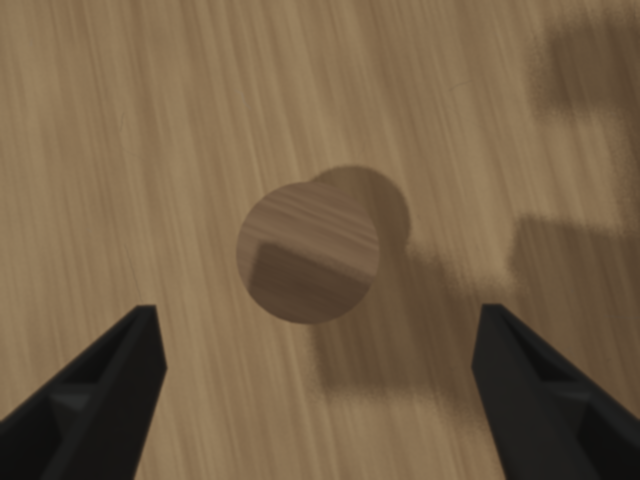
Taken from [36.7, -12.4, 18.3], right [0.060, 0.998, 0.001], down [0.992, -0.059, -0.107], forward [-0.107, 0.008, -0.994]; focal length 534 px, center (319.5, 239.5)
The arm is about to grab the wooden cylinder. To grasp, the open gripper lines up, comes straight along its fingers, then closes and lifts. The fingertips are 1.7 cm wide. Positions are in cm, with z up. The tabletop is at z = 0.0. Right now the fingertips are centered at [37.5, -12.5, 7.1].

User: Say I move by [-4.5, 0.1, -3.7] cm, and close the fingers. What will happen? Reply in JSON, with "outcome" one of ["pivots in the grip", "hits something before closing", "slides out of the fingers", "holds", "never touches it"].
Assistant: {"outcome": "slides out of the fingers"}

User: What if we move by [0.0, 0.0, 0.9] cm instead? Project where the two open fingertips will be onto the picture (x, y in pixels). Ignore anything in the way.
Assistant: [148, 341] and [489, 339]

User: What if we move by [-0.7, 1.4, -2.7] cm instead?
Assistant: [244, 298] and [495, 297]

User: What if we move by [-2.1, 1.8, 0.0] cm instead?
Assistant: [246, 231] and [554, 230]

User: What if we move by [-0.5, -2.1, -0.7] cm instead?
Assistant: [76, 317] and [370, 316]
